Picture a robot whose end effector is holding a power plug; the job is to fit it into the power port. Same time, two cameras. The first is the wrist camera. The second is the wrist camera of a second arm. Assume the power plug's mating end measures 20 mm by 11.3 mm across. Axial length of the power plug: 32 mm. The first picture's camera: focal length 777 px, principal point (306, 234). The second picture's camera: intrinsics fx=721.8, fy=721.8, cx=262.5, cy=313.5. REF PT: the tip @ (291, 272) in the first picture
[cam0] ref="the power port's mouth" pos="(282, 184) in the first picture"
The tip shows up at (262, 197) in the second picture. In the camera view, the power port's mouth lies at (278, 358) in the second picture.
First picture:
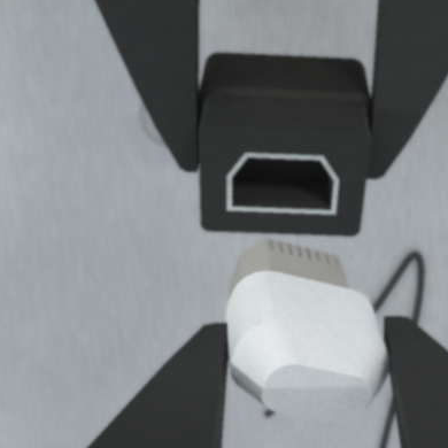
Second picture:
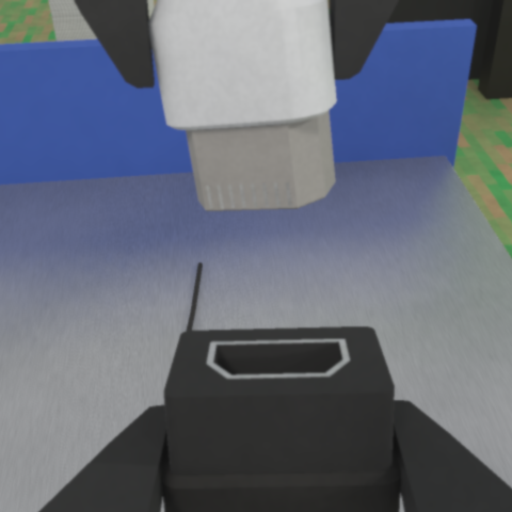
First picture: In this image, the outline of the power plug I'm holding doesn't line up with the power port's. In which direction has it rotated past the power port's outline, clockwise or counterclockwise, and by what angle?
Clockwise, 17°.
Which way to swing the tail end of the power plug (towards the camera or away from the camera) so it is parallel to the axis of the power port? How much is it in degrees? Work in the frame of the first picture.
5° away
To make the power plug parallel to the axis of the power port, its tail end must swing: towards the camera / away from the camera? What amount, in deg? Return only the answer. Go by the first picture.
5° away
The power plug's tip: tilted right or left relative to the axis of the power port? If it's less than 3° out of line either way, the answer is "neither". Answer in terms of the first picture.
left
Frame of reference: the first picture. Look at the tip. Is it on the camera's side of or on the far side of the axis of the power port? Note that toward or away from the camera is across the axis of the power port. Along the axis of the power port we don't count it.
far side
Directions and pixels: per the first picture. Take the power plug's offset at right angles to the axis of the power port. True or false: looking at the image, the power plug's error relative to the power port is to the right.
True
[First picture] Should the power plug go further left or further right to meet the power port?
left
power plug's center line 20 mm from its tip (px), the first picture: (306, 342)
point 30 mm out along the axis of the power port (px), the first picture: (282, 276)
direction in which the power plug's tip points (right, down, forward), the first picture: [-0.13, -0.50, 0.85]
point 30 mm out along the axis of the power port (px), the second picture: (273, 169)
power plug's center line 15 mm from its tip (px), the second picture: (248, 96)
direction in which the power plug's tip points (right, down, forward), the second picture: [0.13, 0.89, 0.44]
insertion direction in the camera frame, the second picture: [0.03, 0.93, 0.36]
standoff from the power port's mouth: 25.3 mm
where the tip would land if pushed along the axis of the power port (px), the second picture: (267, 351)
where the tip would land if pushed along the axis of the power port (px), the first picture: (290, 195)
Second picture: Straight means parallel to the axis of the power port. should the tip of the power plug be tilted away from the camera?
no
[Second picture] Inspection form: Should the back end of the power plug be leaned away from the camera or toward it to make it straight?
The back end should be leaned 5° away from the camera.
